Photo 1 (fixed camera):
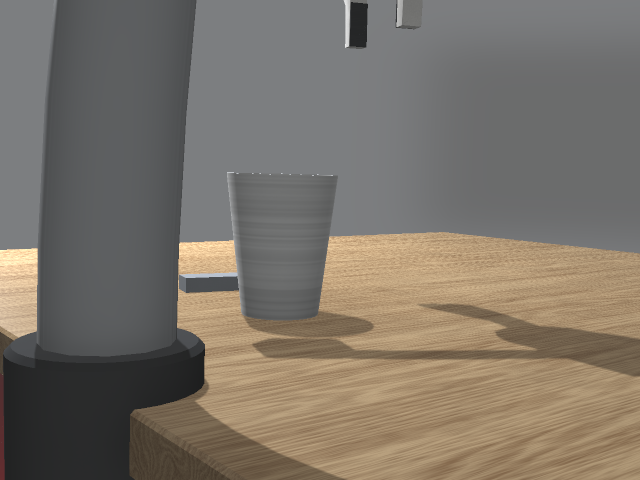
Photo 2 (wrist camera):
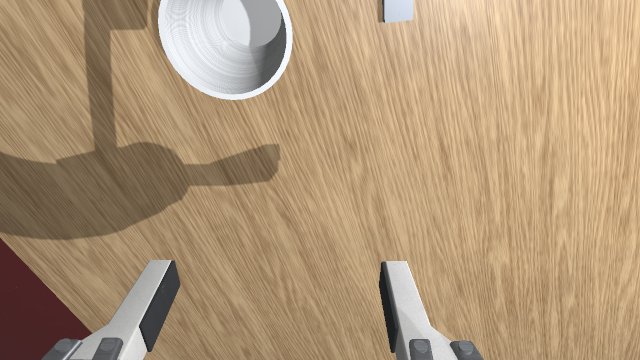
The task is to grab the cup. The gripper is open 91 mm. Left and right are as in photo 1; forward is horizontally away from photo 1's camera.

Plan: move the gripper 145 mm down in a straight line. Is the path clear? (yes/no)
yes
